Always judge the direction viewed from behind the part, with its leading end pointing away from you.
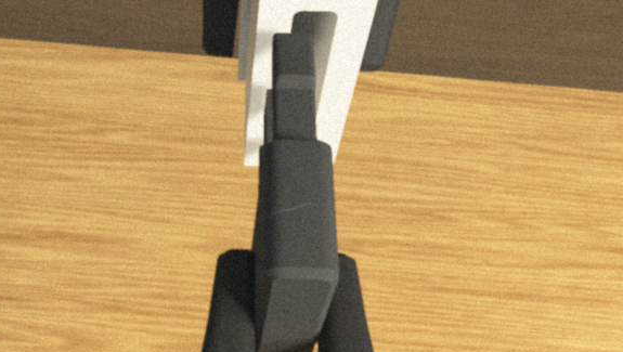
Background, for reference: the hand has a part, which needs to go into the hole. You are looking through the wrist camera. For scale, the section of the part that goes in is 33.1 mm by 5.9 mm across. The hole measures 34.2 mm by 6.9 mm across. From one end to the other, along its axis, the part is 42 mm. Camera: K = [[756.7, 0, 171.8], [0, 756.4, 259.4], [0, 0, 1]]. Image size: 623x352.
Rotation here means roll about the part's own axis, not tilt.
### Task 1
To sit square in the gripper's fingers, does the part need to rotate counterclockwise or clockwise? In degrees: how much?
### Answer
0°
